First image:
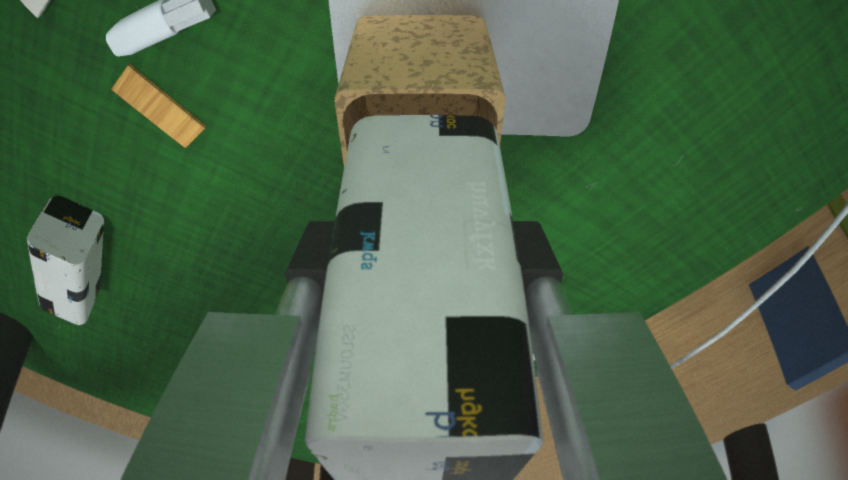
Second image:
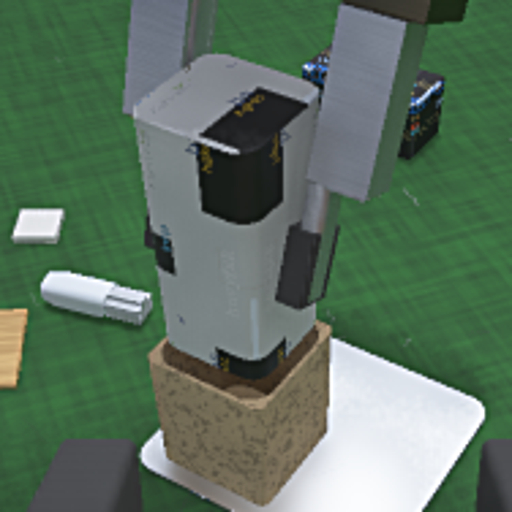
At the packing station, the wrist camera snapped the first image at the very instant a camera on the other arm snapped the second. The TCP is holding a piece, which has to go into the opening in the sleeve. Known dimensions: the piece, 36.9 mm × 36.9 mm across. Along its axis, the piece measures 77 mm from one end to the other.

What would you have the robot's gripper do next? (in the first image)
It's lined up and straight, so slide it straight in.
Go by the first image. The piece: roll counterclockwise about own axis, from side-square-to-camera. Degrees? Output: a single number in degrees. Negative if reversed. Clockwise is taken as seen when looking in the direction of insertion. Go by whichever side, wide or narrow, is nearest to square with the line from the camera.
0
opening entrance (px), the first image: [420, 155]
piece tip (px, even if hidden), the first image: [423, 170]
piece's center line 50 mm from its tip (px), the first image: [424, 336]
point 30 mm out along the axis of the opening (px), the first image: [419, 237]
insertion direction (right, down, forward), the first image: [0.00, -0.76, 0.65]
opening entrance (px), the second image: [240, 342]
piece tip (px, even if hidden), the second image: [242, 328]
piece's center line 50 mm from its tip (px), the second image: [233, 192]
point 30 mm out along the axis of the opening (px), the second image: [235, 268]
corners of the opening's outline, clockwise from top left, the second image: [150, 357], [224, 284], [329, 328], [258, 407]
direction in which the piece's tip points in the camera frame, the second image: [-0.01, 0.62, 0.78]
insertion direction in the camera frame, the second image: [-0.01, 0.62, 0.78]
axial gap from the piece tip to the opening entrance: 6 mm
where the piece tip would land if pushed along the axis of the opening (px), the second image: [243, 343]
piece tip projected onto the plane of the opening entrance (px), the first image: [423, 155]
